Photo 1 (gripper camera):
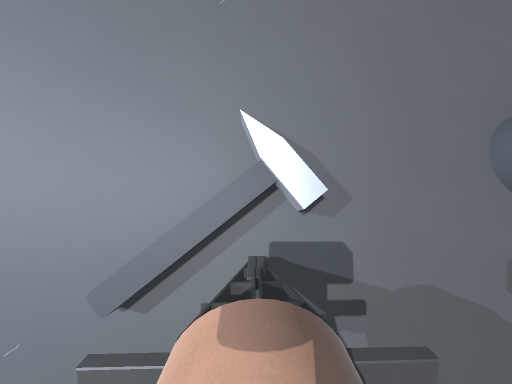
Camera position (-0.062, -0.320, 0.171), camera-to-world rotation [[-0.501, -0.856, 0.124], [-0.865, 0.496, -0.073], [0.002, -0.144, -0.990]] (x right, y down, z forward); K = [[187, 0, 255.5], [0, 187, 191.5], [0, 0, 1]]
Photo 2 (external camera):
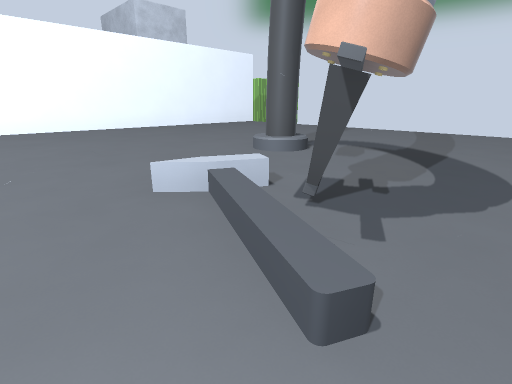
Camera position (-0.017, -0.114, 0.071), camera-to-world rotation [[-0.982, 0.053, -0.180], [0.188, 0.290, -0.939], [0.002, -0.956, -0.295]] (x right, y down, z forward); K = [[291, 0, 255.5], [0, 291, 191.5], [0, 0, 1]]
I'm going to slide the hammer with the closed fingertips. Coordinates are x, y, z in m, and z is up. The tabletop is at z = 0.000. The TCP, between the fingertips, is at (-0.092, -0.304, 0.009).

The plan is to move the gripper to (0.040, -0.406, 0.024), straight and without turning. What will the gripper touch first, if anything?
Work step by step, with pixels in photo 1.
Path of the gripper's tip: (256, 260) to (281, 68)
Height above the table: 0.009 m to 0.024 m
After 0.049 m, a finger hits the hammer at (256, 197).
Answer: The hammer
